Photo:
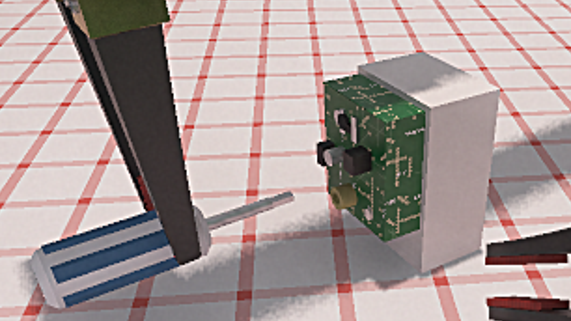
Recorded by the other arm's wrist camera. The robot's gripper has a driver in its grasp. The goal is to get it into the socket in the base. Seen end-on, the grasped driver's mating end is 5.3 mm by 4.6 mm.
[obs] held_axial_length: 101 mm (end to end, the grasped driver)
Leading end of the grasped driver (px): (291, 195)
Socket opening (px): (336, 199)
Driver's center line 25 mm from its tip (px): (237, 214)
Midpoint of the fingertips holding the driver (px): (175, 240)
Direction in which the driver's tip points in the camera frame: [0.81, -0.34, 0.47]
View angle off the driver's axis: 69 degrees
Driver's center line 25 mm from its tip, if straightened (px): (236, 212)
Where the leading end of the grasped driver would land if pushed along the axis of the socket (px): (322, 186)
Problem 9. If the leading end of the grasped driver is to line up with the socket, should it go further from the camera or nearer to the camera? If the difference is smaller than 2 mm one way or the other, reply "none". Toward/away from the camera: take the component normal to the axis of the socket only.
Nearer
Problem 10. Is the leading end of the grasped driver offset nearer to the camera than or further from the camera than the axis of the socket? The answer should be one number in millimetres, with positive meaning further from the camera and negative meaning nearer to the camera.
9.4
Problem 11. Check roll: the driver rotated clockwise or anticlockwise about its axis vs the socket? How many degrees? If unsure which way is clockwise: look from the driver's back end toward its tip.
Can't tell exactly from this view: somewhere between 40 degrees clockwise and 30 degrees anticlockwise. A closer look or another angle would help.
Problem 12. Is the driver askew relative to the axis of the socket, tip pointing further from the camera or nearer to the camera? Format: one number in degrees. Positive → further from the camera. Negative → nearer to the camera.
0
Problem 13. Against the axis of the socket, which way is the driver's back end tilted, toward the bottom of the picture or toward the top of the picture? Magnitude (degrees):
2 degrees down
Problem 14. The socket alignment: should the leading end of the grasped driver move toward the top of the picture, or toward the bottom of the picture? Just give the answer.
Down
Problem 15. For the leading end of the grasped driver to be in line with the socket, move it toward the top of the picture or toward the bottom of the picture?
Down
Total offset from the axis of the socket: 11.8 mm
